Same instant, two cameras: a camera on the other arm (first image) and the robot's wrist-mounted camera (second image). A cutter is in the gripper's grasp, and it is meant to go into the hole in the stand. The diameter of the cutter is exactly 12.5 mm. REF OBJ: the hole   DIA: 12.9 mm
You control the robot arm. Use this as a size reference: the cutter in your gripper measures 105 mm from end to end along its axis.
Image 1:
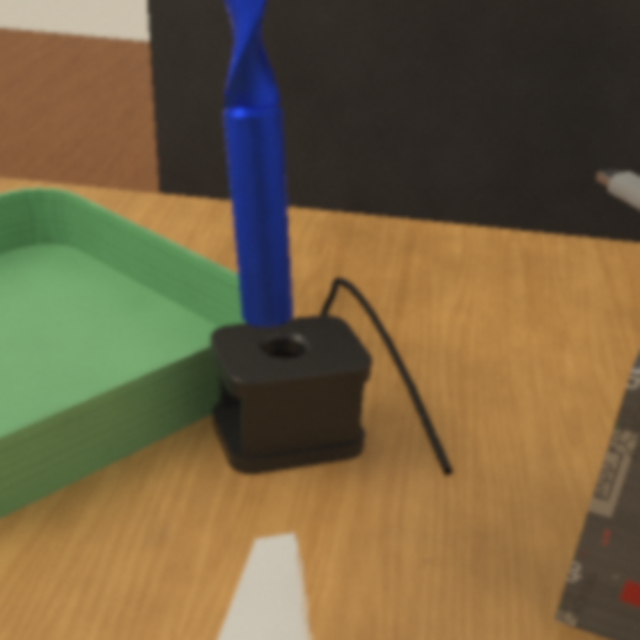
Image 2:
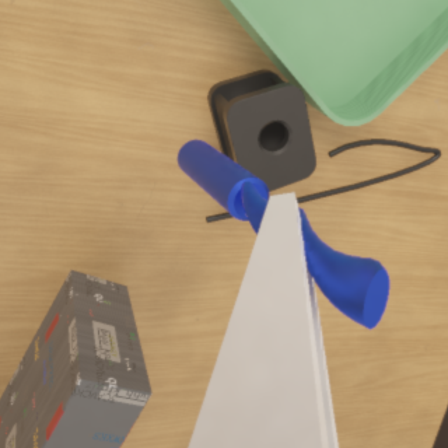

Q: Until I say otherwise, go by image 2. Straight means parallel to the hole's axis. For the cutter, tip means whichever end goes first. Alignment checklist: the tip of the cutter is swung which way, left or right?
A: left
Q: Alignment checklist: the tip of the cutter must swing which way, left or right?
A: right
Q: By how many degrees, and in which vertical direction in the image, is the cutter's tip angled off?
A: 4° down
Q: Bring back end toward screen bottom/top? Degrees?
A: Toward screen bottom, 4°
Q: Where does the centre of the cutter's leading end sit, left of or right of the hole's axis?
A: Left
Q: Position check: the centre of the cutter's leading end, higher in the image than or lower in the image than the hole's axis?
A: Higher
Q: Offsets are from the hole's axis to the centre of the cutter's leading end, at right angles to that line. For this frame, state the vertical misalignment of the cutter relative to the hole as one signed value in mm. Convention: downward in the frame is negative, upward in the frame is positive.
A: +8.7 mm
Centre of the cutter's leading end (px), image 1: (268, 320)
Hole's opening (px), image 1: (284, 345)
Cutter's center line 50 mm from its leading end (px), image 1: (251, 91)
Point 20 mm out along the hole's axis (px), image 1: (285, 281)
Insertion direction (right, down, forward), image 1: [-0.05, 0.77, 0.64]
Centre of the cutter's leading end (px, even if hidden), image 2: (194, 156)
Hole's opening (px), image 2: (275, 137)
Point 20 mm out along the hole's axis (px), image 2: (293, 154)
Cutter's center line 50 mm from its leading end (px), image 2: (254, 204)
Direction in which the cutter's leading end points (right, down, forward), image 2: [-0.49, -0.25, 0.84]
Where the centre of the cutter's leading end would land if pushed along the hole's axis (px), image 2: (176, 130)
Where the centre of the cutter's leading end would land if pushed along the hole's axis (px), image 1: (266, 423)
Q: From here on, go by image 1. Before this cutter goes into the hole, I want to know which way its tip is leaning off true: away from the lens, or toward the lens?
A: Toward the lens
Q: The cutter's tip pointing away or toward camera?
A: toward
